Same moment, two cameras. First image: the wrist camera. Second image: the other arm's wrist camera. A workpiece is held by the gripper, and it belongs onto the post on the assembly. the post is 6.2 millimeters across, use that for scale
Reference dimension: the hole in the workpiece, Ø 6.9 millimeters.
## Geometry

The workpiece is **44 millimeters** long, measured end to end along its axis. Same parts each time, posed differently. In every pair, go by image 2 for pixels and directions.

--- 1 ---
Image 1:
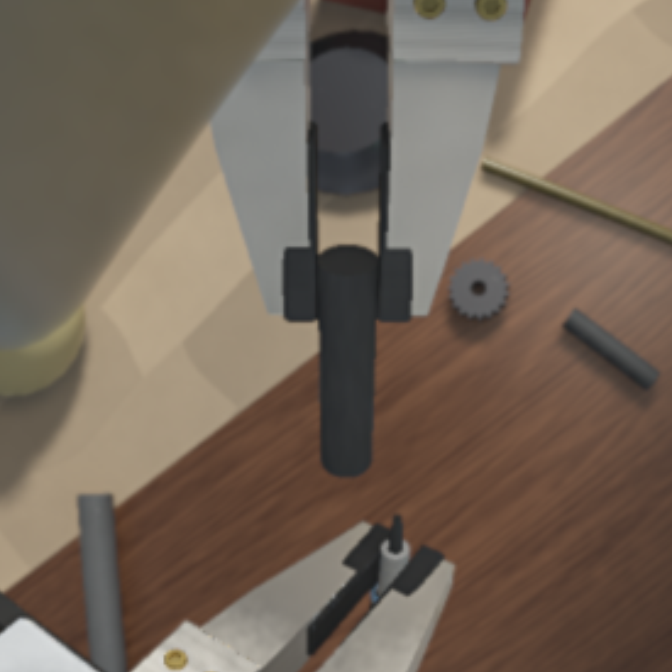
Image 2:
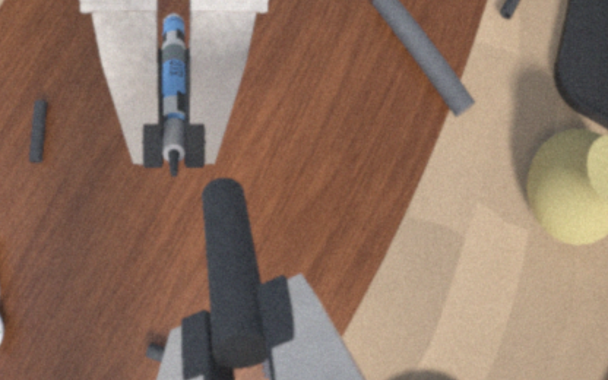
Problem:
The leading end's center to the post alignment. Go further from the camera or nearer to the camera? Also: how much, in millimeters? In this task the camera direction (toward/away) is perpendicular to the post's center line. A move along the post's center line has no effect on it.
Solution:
Further, 0.2 mm
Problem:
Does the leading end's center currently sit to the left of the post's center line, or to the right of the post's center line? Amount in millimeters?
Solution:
Right, 11.2 mm

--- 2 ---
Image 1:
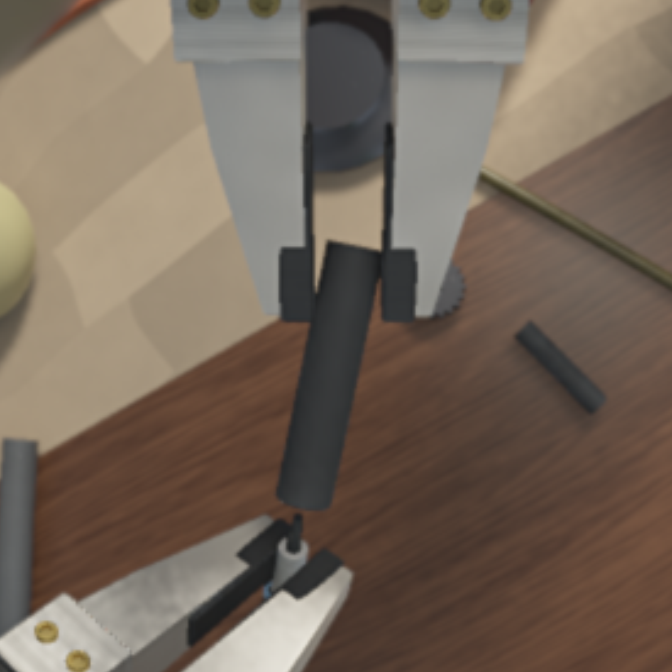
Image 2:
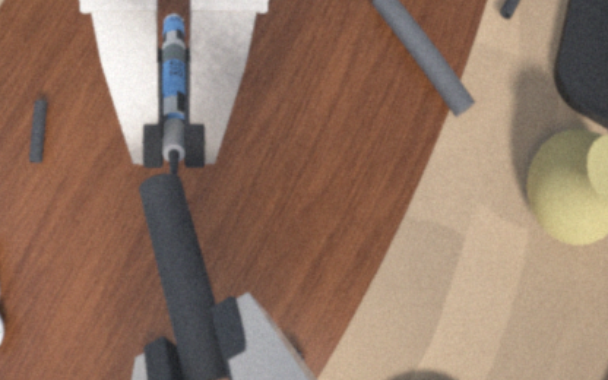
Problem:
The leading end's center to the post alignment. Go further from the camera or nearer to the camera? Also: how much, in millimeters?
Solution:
Further, 4.3 mm
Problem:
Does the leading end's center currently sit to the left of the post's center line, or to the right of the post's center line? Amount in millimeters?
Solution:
Left, 3.2 mm

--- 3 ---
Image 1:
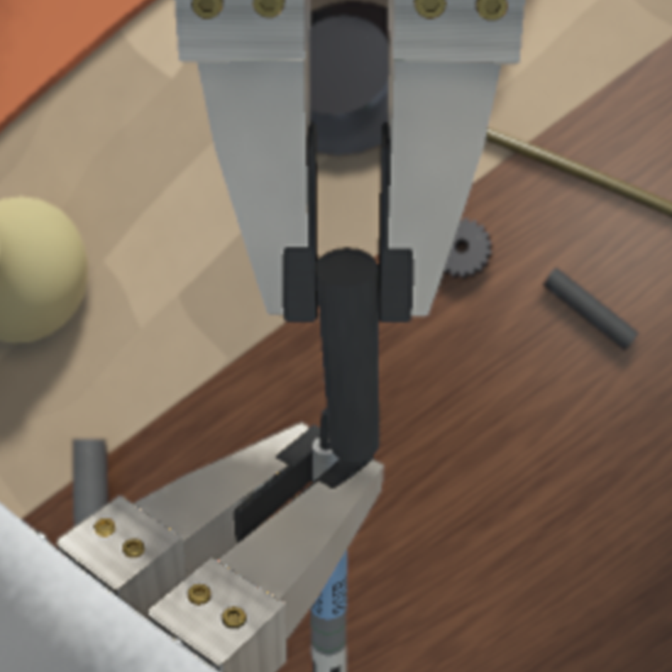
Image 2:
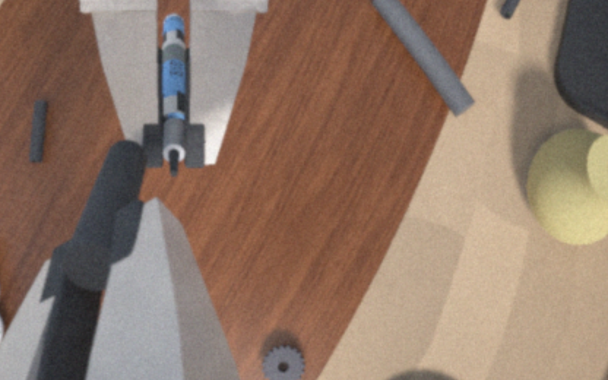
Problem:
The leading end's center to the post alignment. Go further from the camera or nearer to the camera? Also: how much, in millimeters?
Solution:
Further, 4.4 mm
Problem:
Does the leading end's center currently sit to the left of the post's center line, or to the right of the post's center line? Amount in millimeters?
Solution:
Left, 11.5 mm
